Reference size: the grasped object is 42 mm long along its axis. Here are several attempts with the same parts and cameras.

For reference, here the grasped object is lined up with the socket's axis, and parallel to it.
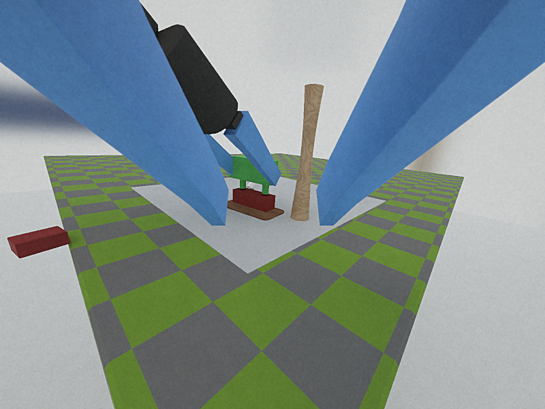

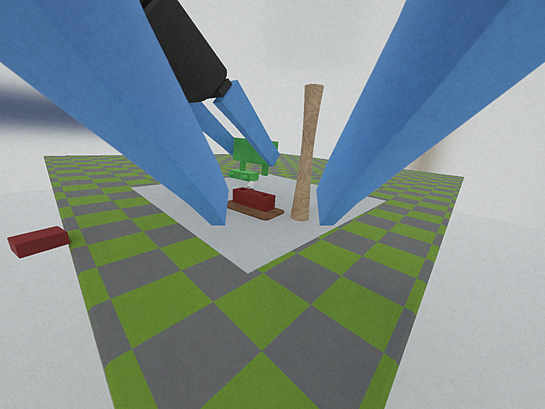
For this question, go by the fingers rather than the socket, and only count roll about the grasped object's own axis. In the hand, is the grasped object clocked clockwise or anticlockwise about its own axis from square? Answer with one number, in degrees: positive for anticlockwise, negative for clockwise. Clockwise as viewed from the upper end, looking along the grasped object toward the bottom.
7

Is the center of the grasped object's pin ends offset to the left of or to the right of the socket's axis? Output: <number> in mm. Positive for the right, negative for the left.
-2
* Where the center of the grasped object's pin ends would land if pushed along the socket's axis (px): [252, 190]

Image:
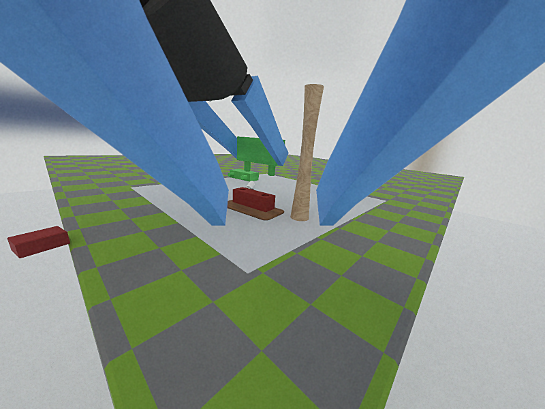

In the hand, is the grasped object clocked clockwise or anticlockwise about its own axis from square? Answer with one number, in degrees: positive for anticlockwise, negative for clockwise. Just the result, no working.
0

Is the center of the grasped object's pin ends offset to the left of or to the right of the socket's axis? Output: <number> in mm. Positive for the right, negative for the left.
6
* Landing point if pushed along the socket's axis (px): [257, 193]

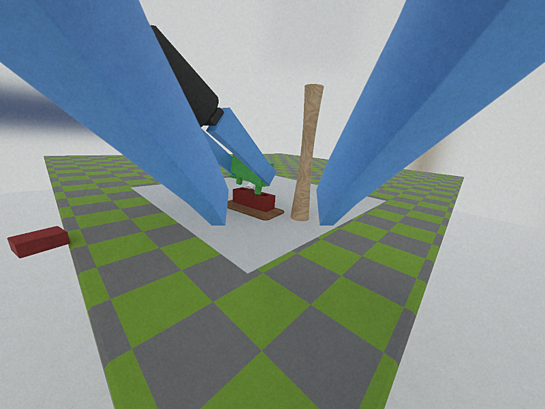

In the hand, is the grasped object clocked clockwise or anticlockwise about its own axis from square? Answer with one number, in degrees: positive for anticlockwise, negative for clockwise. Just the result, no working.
0

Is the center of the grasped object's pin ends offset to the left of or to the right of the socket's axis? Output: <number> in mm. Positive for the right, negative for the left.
-8
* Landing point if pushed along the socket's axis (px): [247, 191]

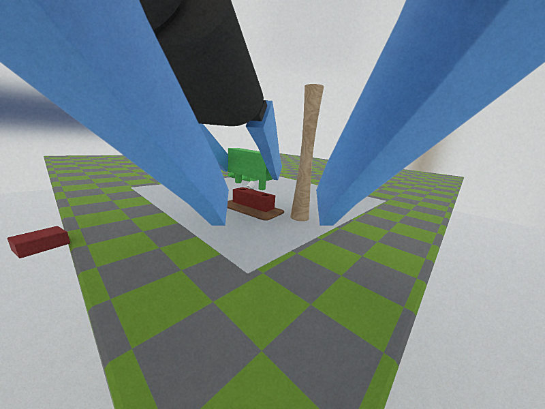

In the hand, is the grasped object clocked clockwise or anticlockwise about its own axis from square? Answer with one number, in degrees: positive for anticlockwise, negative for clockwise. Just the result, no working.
-15

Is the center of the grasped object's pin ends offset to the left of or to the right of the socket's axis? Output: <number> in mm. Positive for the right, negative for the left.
-5
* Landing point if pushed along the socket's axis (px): [249, 194]

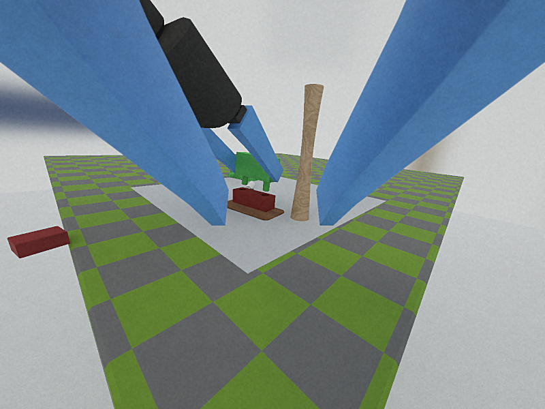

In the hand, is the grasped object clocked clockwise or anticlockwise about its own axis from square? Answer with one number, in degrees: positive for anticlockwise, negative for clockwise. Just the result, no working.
-3

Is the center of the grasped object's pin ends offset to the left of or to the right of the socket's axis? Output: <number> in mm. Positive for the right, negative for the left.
2
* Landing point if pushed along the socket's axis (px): [254, 191]
